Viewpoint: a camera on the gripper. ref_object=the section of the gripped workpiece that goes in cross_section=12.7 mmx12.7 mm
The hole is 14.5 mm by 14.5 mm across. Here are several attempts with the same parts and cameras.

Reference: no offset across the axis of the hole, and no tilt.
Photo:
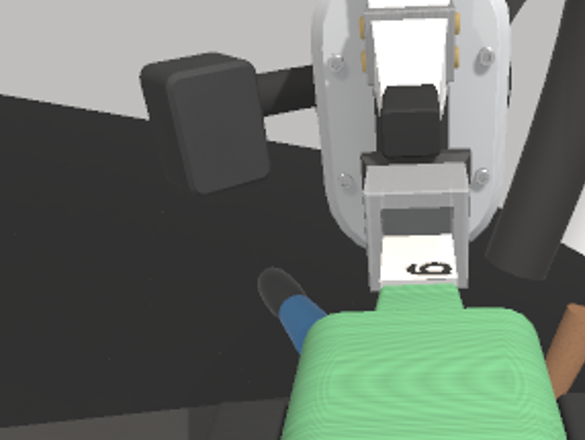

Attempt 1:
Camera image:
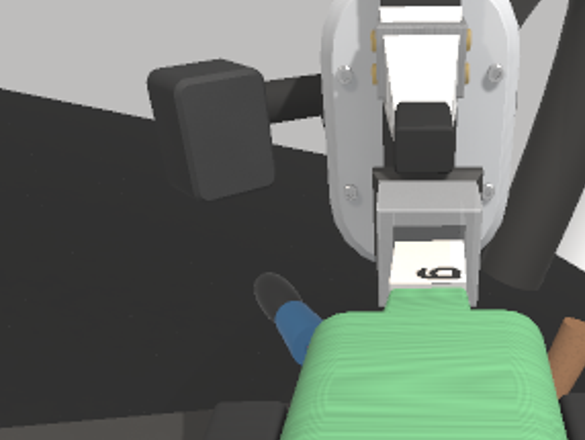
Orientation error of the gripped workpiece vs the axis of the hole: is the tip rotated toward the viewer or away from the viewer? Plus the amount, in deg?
away, 1°
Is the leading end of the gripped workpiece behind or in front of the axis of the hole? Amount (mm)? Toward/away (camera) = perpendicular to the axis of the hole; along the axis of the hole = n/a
in front, 1.6 mm
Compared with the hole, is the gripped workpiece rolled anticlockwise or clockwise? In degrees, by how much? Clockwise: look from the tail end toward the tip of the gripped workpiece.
anticlockwise, 2°
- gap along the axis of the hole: 9.1 mm

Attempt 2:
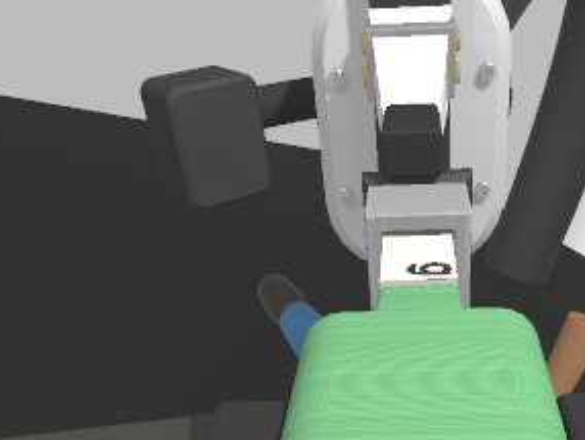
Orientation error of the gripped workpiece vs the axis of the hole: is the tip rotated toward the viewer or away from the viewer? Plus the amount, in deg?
0°
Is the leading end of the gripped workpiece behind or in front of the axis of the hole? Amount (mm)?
in front, 3.3 mm
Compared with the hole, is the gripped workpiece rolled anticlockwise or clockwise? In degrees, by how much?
0°
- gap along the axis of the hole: 8.5 mm
